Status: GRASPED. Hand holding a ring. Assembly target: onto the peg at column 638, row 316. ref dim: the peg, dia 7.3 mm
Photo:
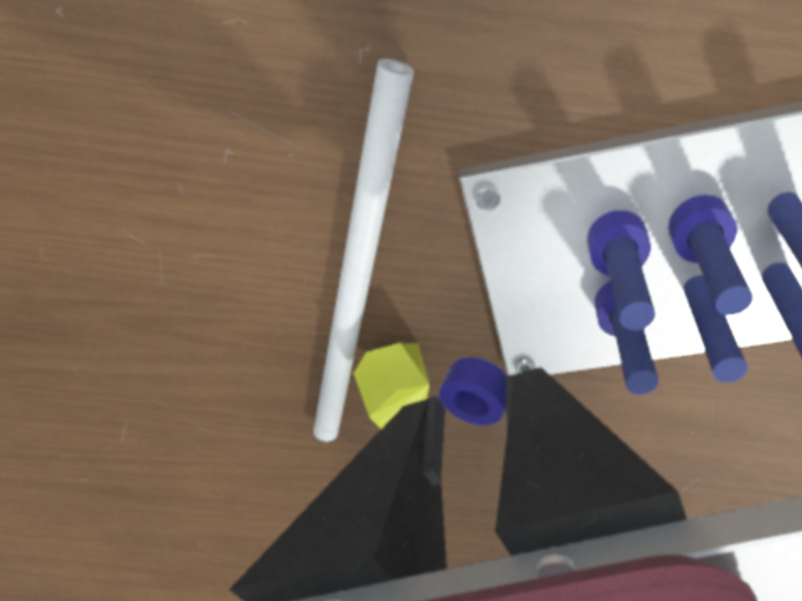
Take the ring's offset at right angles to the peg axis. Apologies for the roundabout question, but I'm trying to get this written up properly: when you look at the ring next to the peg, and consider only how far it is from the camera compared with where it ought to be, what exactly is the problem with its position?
It's too far from the camera
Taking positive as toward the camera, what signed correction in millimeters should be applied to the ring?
+7 mm
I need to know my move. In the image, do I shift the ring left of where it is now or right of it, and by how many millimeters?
Right of it, 34 mm
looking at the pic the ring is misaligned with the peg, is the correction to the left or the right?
to the right
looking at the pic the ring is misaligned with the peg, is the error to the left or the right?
to the left
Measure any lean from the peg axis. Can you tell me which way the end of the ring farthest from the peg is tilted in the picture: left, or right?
Left
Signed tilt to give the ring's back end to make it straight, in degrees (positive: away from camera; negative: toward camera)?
-5°
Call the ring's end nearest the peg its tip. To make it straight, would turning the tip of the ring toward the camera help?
No
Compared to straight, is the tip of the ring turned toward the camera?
Yes
